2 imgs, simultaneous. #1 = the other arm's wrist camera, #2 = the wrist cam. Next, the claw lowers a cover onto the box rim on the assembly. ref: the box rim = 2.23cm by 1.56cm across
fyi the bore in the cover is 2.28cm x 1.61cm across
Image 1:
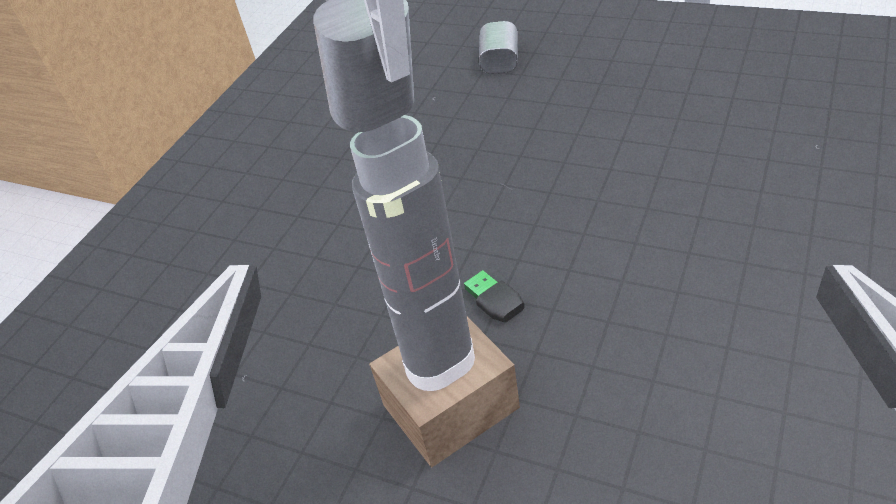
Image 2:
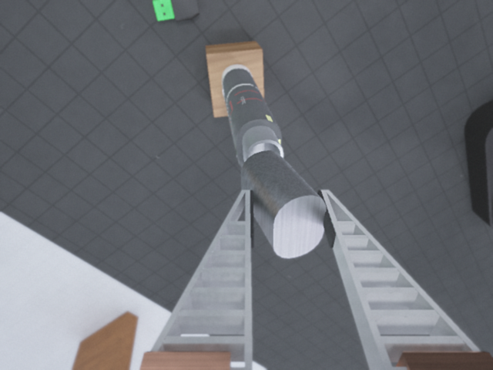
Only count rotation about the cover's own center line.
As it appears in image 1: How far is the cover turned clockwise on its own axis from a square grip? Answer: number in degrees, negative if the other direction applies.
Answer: -2
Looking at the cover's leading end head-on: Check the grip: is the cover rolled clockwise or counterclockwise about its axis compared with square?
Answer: clockwise
